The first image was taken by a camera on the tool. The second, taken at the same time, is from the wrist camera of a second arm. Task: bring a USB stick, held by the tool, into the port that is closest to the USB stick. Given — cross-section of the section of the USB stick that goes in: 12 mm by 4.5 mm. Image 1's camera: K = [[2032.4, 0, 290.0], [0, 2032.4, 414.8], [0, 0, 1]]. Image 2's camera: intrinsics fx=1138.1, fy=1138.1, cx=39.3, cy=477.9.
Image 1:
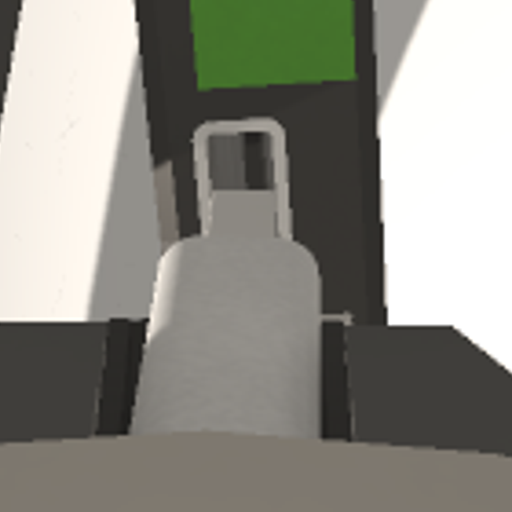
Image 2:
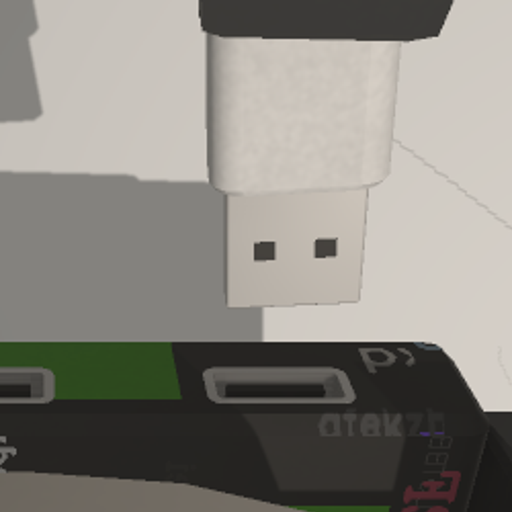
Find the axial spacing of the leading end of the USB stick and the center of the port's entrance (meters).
0.0097 m
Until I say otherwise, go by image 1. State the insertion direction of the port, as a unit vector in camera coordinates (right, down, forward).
[-0.02, -0.53, 0.85]
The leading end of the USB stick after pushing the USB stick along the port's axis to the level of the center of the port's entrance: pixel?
(244, 207)
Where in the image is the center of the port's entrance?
(244, 208)
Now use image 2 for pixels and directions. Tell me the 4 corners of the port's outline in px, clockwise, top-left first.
(211, 373), (335, 373), (346, 398), (218, 398)
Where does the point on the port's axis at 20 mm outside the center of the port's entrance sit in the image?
(305, 188)
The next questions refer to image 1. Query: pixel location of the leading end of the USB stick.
(244, 269)
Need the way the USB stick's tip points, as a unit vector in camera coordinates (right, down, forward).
[0.01, -0.45, 0.89]
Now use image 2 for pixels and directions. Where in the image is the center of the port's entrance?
(278, 385)
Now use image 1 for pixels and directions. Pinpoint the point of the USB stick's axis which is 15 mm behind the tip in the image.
(236, 360)
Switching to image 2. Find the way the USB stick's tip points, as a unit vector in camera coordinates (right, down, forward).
[0.10, 0.80, 0.59]
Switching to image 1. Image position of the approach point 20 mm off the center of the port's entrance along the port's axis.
(244, 343)
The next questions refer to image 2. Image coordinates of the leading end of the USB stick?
(290, 295)
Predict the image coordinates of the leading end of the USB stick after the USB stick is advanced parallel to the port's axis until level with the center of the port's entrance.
(277, 385)
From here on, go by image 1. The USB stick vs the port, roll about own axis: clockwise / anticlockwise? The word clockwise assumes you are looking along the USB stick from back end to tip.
Clockwise
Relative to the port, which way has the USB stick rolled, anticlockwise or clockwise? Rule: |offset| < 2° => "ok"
Clockwise
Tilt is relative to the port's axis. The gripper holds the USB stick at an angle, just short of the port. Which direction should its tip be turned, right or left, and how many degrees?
Left, 2 degrees
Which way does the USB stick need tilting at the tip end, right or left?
Left
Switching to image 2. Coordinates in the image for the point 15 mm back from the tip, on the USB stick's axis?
(296, 137)
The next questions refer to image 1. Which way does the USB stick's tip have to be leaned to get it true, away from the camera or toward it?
Toward
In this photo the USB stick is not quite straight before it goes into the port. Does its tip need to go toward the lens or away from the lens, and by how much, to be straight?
Toward the lens, 5°
